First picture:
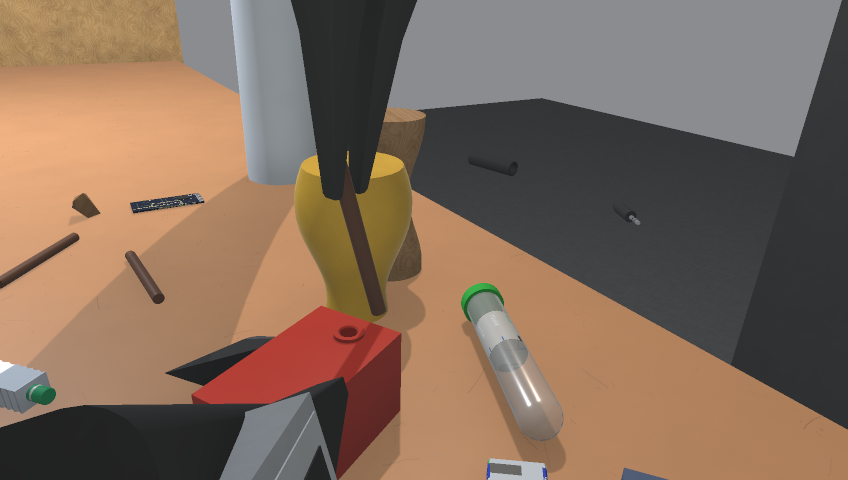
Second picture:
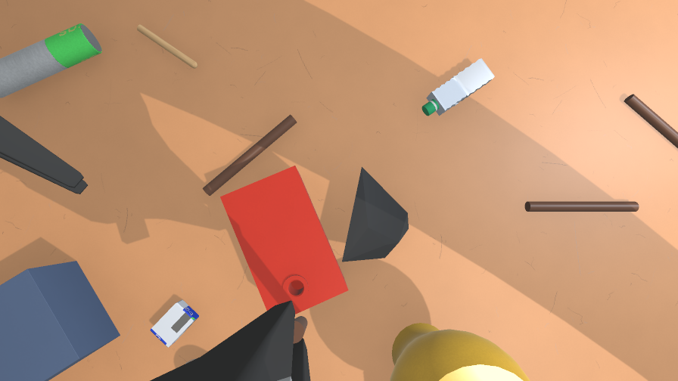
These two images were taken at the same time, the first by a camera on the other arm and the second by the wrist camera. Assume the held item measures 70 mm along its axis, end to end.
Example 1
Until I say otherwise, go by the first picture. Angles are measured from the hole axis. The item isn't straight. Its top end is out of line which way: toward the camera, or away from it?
toward
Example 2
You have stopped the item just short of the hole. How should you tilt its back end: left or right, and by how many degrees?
Right, 12°
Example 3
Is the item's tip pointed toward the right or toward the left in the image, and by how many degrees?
Toward the right, 12°
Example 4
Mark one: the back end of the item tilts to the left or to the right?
left
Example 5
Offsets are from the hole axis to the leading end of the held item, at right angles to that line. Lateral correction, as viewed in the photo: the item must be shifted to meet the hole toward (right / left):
Left
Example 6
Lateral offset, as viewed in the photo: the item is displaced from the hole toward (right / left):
Right
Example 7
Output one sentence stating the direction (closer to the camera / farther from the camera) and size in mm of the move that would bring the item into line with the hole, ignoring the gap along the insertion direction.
Move it 11.0 mm closer to the camera.
